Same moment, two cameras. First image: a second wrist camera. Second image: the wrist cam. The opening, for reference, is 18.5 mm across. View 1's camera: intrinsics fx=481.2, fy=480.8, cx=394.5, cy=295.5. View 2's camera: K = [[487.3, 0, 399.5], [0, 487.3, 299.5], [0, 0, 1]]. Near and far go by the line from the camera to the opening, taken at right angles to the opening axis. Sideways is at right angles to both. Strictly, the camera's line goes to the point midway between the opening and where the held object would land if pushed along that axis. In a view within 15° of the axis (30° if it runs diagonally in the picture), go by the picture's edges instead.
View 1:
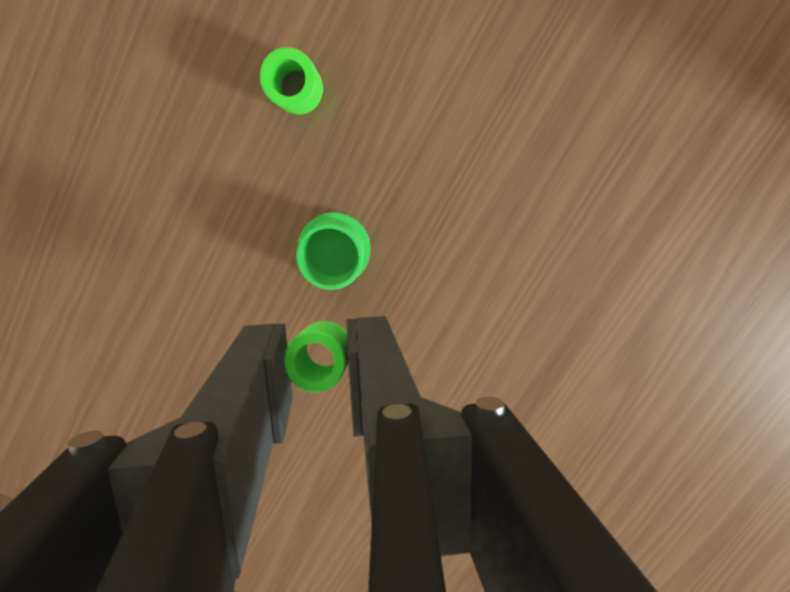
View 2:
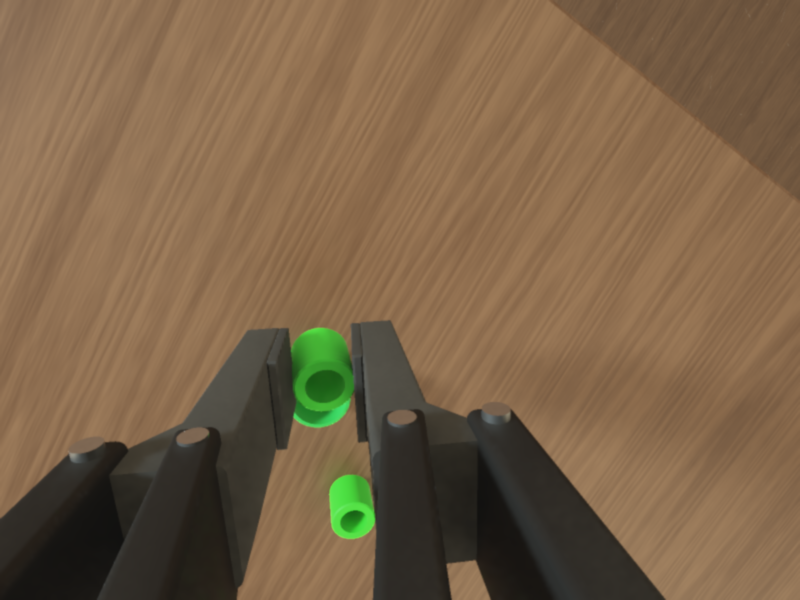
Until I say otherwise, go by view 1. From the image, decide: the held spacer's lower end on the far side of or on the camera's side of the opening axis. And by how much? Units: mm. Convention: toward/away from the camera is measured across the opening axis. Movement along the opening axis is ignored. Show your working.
View 1: leading end at (324,348), opening at (329,257)
View 2: leading end at (319,352), opening at (319,400)
Let g be the gap along the axis, d the offset away from view 1's camera, and s the offset to the right in view 1
s ≈ 8.5 mm
In view 1 it looks 24.2 mm out along the axis: 0.2 g + 0.97 d - 0.14 s = 24.2
In view 2 it looks -13.5 mm out along the axis: 0.47 g - 0.82 d - 0.34 s = -13.5
Solving: g = 17.0 mm, d = 22.7 mm
So: far side, 22.7 mm
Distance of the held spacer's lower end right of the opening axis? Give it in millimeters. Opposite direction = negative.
8.5
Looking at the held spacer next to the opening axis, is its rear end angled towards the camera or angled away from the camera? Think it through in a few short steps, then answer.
If it were straight, the held spacer would be seen about 21° from end-on
It's seen about 15° from end-on
Its rear end leans 21 - 15 = 6° towards the camera, so its leading end points away from the camera
So: towards
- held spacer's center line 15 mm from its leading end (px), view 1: (315,360)
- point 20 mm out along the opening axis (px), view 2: (321,432)
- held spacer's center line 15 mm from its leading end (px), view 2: (324,382)
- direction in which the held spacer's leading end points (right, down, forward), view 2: [-0.23, -0.42, 0.88]
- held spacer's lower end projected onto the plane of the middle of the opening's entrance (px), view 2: (318,332)
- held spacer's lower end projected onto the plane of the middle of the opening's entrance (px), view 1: (330,330)
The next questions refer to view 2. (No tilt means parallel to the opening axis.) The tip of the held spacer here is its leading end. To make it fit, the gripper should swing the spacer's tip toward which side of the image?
Right
